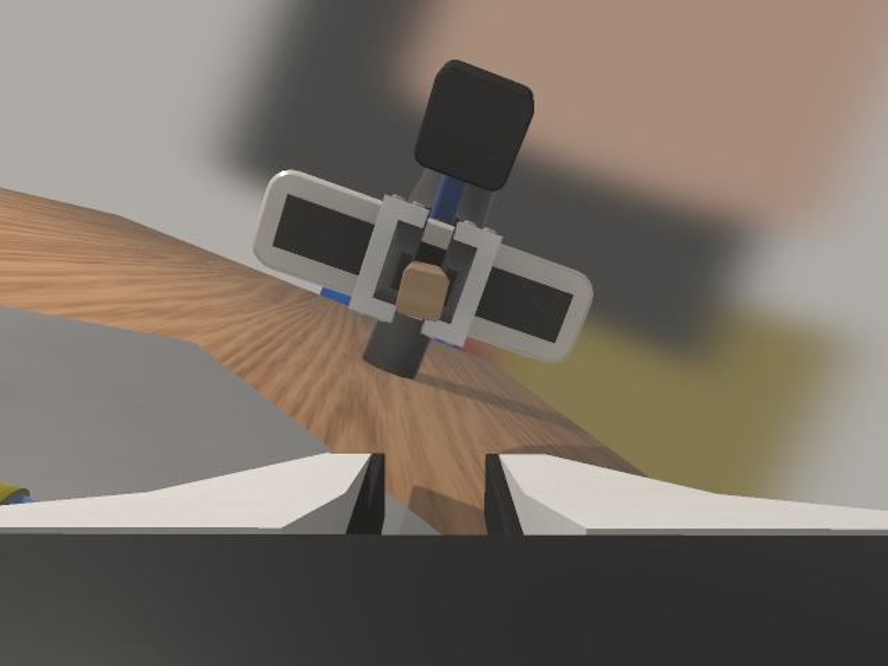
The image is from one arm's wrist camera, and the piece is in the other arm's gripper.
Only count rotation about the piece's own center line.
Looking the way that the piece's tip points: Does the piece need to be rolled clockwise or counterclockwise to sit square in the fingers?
Counterclockwise
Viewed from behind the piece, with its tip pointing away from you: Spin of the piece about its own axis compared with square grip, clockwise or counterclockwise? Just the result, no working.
Clockwise
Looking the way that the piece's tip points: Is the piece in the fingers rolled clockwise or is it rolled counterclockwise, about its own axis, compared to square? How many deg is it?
5 degrees clockwise
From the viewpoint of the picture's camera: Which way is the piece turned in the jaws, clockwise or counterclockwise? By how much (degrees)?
5 degrees counterclockwise
